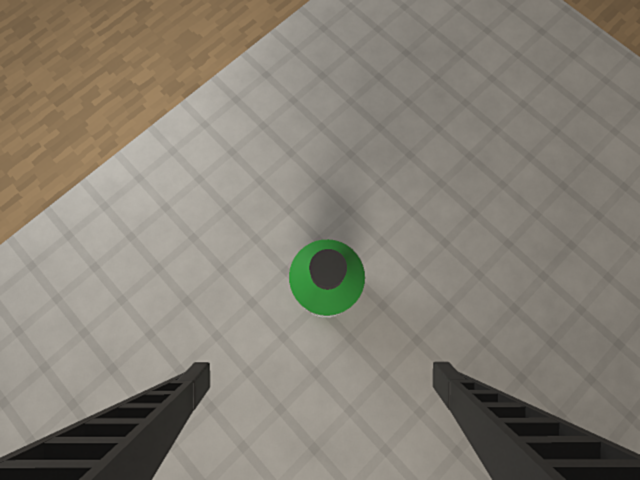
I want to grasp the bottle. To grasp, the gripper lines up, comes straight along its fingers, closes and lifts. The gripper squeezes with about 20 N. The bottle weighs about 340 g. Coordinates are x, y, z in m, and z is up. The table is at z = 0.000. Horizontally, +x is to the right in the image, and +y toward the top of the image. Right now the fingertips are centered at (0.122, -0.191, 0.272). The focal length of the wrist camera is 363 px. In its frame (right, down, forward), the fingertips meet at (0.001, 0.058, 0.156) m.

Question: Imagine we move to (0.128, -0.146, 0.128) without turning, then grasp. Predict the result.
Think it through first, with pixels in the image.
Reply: Open fingertips: (271, 295) and (384, 294)
Their height above the table: 0.128 m
Way in: clear.
The fingers overlap it by 0.013 m from their tips.
They meet a corner or a slope.
That's too steep for friction to hold.
Answer: It slips out of the fingers as they lift.

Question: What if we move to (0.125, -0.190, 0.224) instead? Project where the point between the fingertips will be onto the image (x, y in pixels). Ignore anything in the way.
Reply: (327, 360)

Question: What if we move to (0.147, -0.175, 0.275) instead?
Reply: (380, 335)

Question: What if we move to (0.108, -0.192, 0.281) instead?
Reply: (287, 381)

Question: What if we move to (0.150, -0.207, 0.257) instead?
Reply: (383, 407)

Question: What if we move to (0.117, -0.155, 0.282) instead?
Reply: (310, 288)

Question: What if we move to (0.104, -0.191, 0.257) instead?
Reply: (284, 370)

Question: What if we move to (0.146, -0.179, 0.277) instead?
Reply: (378, 345)

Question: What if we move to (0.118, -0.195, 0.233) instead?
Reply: (313, 373)
